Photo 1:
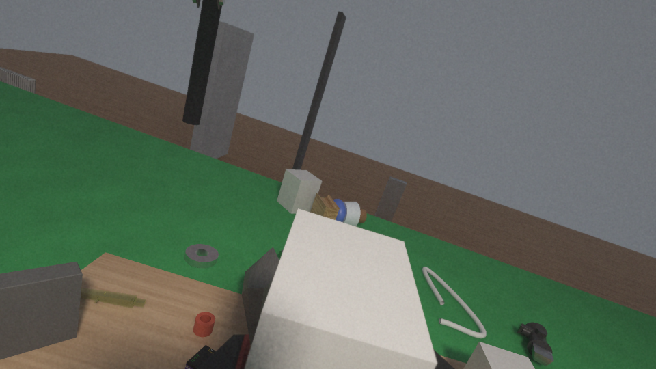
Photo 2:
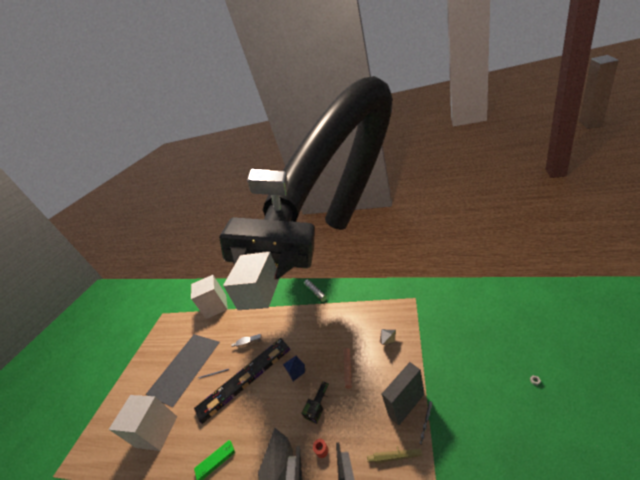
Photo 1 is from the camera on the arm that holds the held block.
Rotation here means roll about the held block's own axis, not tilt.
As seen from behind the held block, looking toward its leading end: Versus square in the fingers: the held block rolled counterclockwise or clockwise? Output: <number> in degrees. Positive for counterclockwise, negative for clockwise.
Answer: -17
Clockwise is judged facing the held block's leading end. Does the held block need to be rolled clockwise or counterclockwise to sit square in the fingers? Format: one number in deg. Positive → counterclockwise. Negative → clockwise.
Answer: -17
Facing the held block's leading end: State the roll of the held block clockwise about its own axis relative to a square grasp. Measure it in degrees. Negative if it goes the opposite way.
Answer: -17
